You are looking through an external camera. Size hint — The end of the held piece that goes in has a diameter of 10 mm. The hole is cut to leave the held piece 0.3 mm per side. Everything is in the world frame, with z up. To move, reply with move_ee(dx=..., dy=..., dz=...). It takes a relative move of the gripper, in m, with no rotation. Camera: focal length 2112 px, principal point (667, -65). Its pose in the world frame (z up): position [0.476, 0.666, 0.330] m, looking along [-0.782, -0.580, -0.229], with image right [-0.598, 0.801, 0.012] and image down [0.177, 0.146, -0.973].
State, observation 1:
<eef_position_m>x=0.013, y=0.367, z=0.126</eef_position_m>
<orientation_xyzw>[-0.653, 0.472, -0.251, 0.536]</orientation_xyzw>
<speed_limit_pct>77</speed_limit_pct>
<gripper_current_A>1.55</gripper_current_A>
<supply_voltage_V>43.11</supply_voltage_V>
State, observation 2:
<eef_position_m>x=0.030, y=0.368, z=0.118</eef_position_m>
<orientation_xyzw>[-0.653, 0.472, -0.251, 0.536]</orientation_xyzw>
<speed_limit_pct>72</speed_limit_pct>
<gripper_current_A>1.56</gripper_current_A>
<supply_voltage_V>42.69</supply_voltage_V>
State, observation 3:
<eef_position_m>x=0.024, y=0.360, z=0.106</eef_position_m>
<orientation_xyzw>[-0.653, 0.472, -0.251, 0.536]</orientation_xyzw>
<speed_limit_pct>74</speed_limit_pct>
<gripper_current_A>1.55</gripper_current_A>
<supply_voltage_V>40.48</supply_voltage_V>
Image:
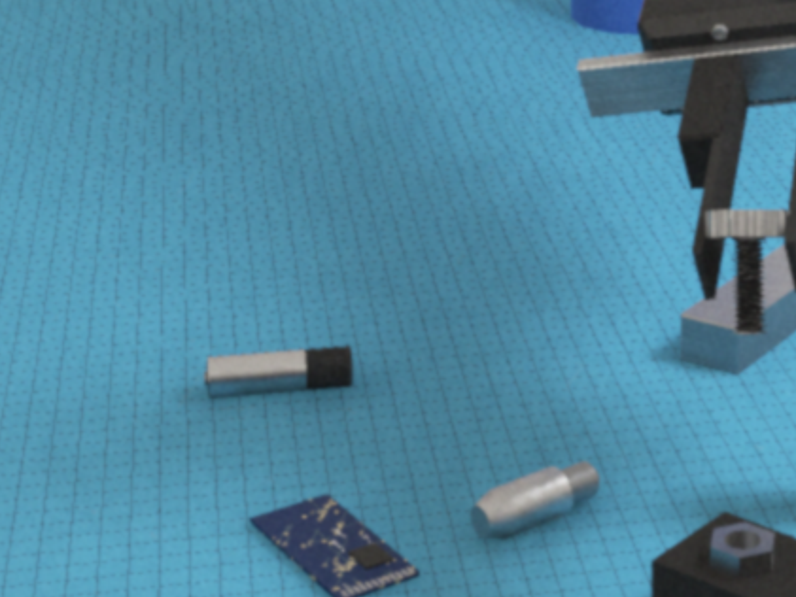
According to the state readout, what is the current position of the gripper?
x=0.024, y=0.360, z=0.106
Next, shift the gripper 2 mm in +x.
move_ee(dx=0.002, dy=0.000, dz=0.000)
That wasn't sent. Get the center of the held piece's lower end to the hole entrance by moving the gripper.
move_ee(dx=0.004, dy=0.002, dz=-0.061)
